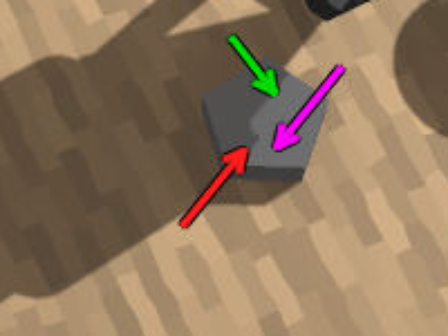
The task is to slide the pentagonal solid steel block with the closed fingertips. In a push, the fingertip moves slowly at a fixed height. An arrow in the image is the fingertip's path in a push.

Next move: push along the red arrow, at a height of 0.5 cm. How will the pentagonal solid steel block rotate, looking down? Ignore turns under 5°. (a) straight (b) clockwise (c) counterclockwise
a
